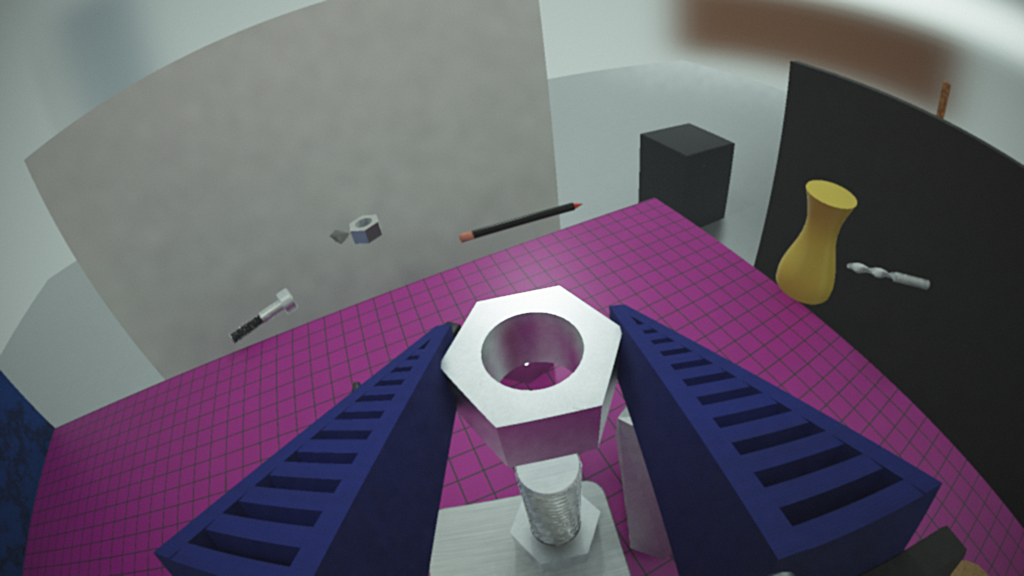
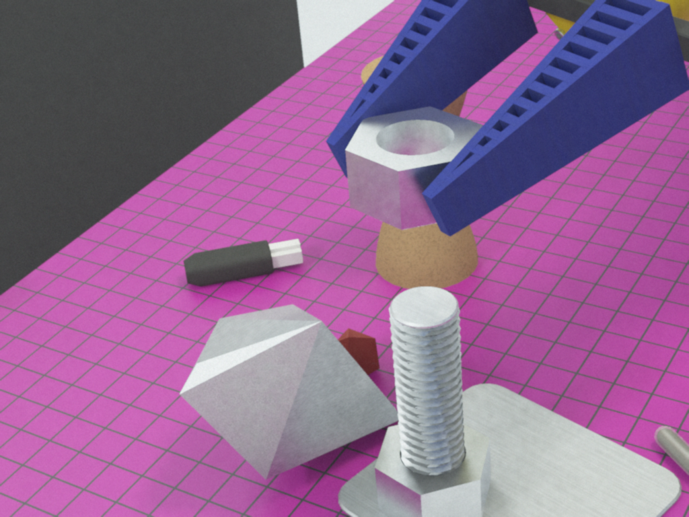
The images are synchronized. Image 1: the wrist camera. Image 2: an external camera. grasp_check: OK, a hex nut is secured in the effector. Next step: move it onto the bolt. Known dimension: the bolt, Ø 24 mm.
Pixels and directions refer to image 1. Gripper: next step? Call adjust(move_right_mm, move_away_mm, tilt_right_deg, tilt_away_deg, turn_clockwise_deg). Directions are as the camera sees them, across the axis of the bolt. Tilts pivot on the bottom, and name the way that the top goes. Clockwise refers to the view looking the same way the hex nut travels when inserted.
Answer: adjust(0.0, 0.0, 0, 1, 0)
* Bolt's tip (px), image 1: [547, 465]
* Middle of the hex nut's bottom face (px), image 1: [538, 396]
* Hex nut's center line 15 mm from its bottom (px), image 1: [534, 362]
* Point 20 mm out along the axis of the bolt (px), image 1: [544, 437]
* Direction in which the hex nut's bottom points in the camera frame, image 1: [0.12, 0.75, 0.65]
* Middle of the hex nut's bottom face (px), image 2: [417, 195]
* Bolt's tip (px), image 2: [424, 304]
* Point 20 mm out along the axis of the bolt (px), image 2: [421, 255]
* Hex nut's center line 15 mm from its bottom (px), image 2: [415, 152]
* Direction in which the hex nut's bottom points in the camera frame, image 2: [0.07, 0.85, 0.53]
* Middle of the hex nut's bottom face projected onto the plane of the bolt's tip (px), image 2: [424, 304]
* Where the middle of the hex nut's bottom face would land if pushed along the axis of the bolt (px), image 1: [547, 465]
